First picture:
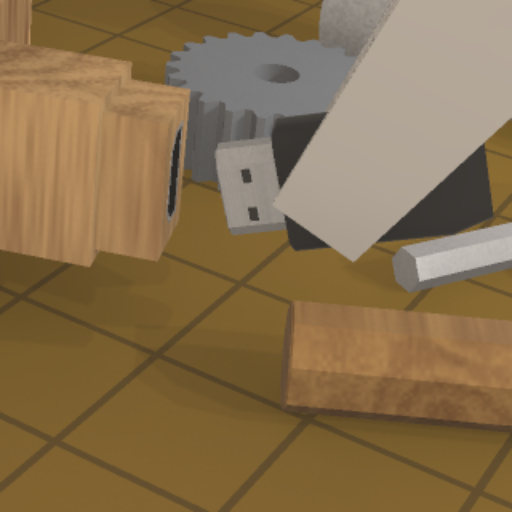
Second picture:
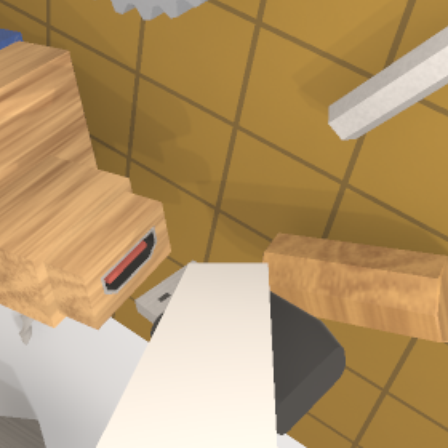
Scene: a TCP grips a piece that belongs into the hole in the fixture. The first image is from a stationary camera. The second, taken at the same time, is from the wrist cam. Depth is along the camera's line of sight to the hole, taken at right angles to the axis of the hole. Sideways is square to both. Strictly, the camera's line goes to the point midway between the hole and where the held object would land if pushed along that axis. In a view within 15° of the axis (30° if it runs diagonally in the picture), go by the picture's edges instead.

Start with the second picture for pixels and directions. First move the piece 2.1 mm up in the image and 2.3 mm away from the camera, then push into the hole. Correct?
No. That move goes the wrong way. Tilt the piece's back end 9 degrees up in the image and 14 degrees away from the camera, pivoting on its tip. Turn it 2 degrees counterclockwise, as seen from its back end. Move the piece 2.1 mm up in the image and 2.3 mm towards the camera. Then push it straight in.
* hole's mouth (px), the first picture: (174, 174)
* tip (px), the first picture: (223, 191)
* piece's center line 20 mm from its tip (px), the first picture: (356, 176)
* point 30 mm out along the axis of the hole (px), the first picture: (369, 210)
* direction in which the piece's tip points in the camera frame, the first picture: [-0.97, 0.12, 0.19]
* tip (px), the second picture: (166, 288)
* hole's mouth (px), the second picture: (131, 263)
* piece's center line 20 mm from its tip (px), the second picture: (233, 334)
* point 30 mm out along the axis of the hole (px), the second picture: (261, 310)
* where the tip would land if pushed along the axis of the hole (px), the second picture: (133, 275)
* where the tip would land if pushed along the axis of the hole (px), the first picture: (169, 182)

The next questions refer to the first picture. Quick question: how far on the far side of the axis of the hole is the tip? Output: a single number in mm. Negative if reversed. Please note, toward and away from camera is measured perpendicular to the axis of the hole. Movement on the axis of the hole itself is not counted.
-2.9

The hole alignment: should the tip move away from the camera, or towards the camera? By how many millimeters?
2.9 mm away

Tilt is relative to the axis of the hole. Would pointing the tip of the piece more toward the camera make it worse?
No

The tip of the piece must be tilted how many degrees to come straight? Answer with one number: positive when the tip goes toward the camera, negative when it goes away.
+3°
